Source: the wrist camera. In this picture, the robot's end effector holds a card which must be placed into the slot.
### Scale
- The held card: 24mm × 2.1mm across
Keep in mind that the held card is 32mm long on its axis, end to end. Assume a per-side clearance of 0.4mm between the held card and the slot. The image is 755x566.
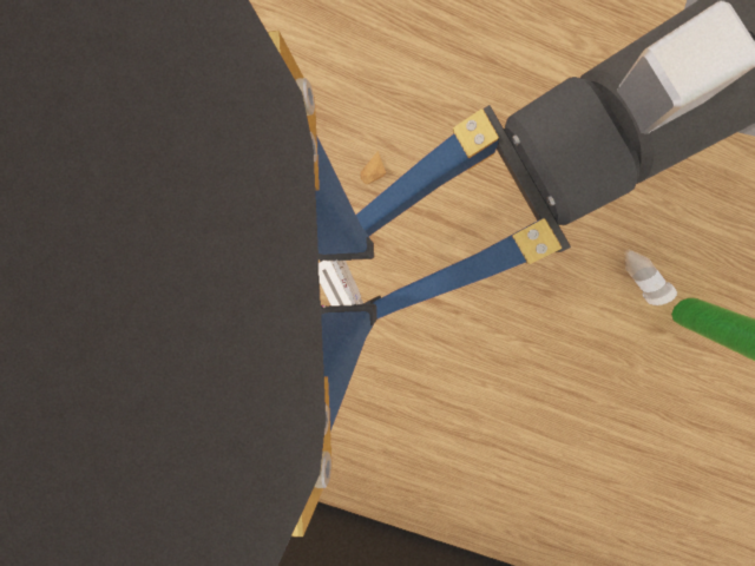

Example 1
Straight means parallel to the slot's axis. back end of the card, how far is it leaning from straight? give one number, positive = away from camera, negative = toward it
-10°
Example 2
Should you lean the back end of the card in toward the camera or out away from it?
away
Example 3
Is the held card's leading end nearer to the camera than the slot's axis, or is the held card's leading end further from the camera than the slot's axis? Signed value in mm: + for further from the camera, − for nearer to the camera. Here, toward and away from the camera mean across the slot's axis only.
-13.1
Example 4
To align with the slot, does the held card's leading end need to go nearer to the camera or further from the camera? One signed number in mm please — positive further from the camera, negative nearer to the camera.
+13.1
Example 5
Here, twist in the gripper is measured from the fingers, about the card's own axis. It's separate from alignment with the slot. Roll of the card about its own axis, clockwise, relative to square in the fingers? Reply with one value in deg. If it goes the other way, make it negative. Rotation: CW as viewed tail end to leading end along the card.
-21
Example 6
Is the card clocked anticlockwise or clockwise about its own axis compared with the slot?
clockwise
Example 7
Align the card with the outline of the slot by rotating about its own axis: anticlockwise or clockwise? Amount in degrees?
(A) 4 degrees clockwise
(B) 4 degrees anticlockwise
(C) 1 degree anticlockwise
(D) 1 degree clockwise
B
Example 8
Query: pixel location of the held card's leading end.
(351, 278)
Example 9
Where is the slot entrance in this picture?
(332, 287)
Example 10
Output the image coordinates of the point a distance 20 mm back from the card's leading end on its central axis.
(347, 281)
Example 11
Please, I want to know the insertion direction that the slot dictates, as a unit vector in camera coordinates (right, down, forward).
[0.20, -0.06, 0.98]
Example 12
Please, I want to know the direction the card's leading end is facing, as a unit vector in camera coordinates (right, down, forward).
[0.02, -0.10, 0.99]
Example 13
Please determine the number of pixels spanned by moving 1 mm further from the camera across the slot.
1.6
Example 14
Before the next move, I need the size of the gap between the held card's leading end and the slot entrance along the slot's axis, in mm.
1.5 mm
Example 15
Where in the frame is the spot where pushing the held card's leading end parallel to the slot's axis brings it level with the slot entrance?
(352, 277)
